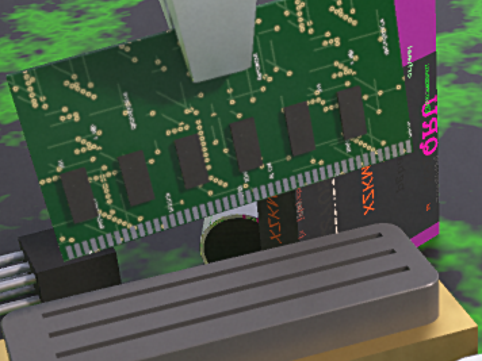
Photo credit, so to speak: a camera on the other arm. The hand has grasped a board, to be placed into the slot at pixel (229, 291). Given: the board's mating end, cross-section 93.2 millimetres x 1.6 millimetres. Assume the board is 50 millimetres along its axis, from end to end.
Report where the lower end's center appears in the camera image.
[244, 204]

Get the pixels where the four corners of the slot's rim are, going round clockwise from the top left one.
[54, 331], [387, 250], [391, 254], [56, 336]

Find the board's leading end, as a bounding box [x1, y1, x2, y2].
[72, 152, 405, 259]

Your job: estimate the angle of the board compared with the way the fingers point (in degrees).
5

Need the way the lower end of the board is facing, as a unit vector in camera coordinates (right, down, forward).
[0.12, 0.82, 0.56]

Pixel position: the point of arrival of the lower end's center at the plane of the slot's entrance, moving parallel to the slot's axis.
[252, 286]

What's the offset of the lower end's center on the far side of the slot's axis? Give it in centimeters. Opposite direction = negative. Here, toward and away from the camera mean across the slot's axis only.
0.12

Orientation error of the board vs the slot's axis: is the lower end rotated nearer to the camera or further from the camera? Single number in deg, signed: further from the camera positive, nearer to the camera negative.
2

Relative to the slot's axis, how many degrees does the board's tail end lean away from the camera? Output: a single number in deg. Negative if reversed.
-2

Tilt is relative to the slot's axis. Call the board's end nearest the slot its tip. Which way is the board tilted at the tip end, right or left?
Right

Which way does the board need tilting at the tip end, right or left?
Left

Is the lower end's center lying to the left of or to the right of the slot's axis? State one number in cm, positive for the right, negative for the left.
0.63

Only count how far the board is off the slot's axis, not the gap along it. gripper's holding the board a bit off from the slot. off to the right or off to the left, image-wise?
to the right

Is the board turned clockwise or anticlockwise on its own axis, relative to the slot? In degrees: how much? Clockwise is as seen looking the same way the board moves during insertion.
0 degrees

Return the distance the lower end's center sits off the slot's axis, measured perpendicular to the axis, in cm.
0.64
